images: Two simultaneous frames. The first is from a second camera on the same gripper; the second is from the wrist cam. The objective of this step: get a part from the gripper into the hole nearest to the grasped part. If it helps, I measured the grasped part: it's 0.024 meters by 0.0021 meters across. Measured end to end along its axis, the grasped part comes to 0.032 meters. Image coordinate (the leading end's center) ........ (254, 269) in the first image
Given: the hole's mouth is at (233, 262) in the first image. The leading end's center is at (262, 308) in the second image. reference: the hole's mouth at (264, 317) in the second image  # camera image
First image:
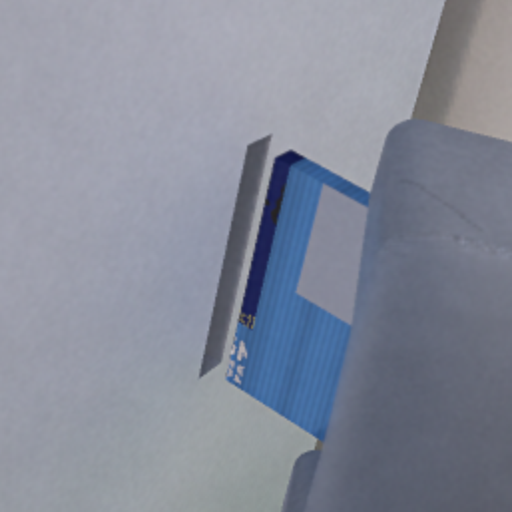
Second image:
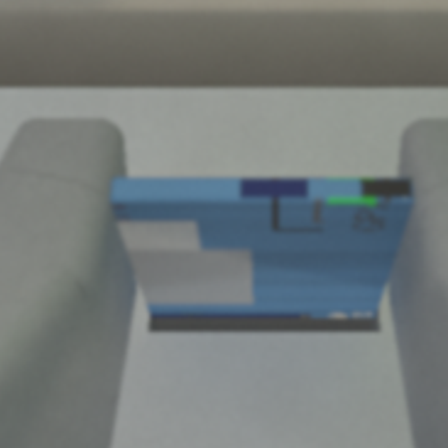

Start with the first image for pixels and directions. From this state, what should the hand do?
It's lined up and straight, so push it straight in.
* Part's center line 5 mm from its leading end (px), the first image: (301, 297)
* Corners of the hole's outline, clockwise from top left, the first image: (247, 145), (272, 133), (221, 362), (198, 379)
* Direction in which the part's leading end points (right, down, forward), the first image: [-0.85, -0.44, 0.30]
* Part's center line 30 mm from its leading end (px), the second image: (262, 198)
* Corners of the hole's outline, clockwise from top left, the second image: (149, 302), (378, 302), (380, 332), (147, 332)
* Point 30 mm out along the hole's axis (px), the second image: (264, 212)
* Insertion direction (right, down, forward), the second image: [0.00, 0.53, 0.84]
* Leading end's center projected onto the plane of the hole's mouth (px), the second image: (262, 313)
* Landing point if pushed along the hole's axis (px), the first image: (237, 259)
